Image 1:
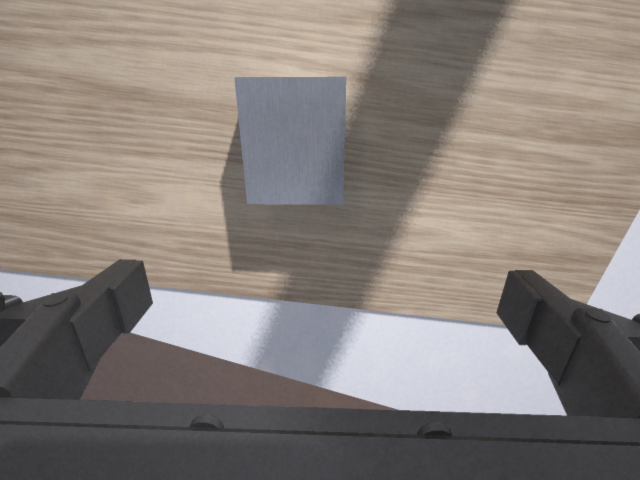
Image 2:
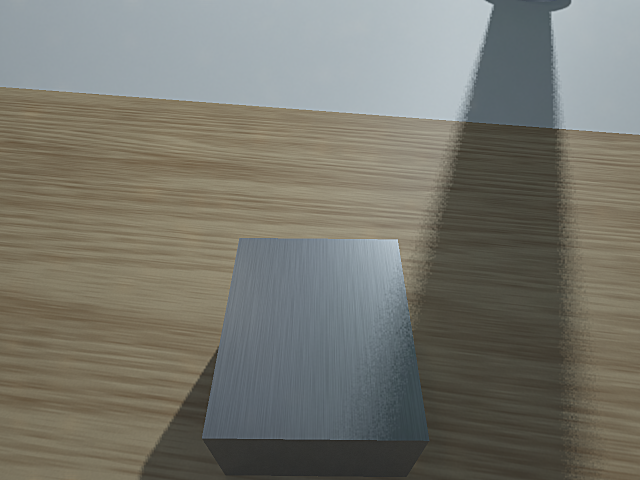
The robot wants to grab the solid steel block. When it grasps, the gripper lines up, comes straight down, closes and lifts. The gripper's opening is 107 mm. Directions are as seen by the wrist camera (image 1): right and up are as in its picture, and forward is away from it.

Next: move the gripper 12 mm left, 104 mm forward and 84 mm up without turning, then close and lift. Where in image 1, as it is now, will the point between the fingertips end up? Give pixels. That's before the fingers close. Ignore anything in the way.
(301, 125)

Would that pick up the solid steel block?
Yes
